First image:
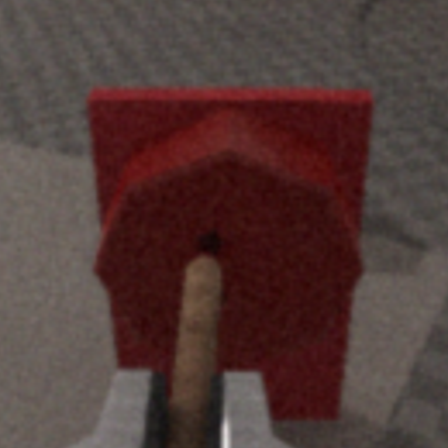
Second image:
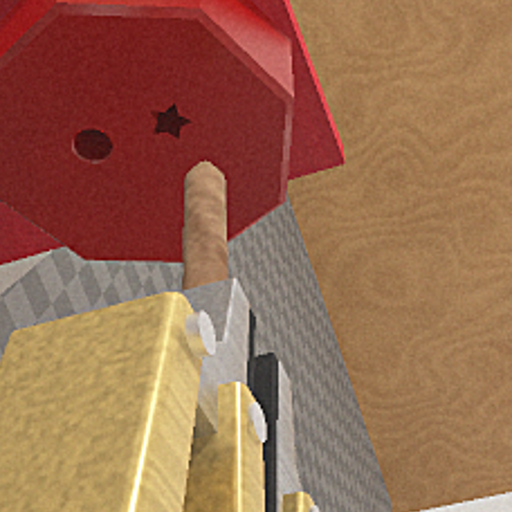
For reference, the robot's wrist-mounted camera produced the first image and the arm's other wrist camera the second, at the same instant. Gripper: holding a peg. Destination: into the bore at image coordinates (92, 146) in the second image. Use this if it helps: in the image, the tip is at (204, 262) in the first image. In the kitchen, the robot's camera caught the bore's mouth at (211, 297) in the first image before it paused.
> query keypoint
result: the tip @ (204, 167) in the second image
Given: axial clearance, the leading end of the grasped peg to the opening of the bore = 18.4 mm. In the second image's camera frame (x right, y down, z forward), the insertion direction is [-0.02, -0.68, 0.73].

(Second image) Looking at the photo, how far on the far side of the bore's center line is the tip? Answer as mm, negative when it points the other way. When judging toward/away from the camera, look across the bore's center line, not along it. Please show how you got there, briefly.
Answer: The second image: tip at (204, 167), bore at (92, 146)
The first image: tip at (204, 262), bore at (211, 297)
Let g be the gap along the axis, d the offset away from the second image's camera, and s the offset to the right in the second image
s ≈ 20.3 mm
In the second image it looks -0.6 mm out along the axis: 0.59 g + 0.8 d - 0.07 s = -0.6
In the first image it looks -1.8 mm across the axis (right is positive): 0.89 d + 0.45 s = -1.8
Solving: g = 18.1 mm, d = -12.3 mm
=> -12.3
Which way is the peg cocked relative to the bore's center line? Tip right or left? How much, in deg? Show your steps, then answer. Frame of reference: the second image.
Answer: Tip at (204, 167)
20 mm back along its center line: (205, 242)
If it were straight, that would be at (200, 245)
The difference has a component of 4.0 px right
At about 6.45 px/mm, that's 4.0 / 6.45 = 0.6 mm
Its tail end leans asin(0.6 / 20) = 2° that way, so its tip points left
=> 2° left
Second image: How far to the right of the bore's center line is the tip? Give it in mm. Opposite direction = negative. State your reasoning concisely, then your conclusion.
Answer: Tip at (204, 167), bore at (92, 146)
Gap along the axis ≈ 18.4 mm
Pushed straight in, it lands at (208, 108)
Its miss has a component of 109.6 px right
Scale that way ≈ 5.4 px/mm
Offset = 109.6 / 5.4 = 20.3 mm
=> 20.3
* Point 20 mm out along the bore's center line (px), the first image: (208, 354)
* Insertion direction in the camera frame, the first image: [0.01, -0.66, 0.75]
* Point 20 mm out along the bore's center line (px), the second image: (79, 213)
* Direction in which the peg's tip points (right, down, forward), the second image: [-0.05, -0.66, 0.75]
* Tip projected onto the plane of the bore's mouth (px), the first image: (208, 213)
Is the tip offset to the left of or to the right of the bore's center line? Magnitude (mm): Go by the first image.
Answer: 2.0 mm left
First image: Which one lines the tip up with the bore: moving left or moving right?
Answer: Right
